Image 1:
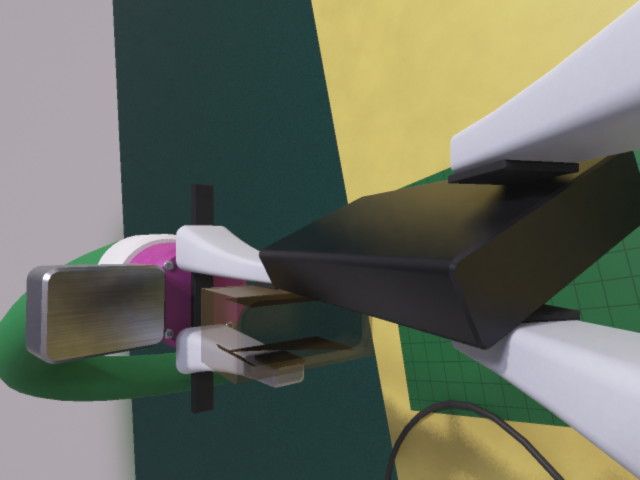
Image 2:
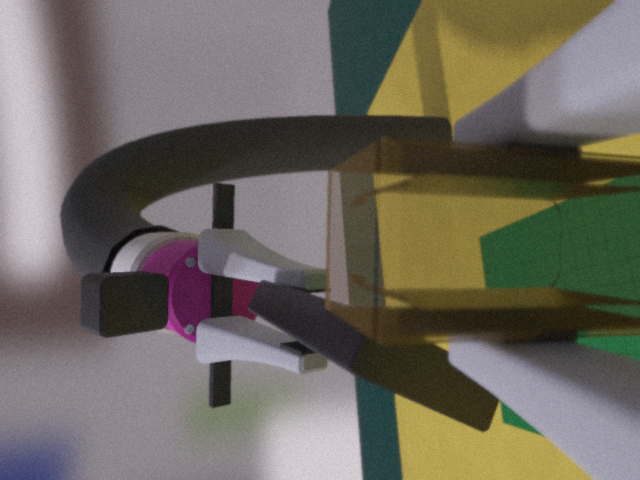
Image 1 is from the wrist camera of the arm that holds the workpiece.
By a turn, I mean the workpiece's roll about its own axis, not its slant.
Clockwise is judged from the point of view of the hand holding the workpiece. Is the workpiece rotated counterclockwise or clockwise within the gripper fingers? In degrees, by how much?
Counterclockwise, 26 degrees
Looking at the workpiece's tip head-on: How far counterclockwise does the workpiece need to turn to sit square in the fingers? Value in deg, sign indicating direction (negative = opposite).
26
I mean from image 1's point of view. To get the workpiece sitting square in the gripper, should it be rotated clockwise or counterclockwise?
Clockwise
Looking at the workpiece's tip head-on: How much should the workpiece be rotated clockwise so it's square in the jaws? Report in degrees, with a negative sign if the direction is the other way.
-26
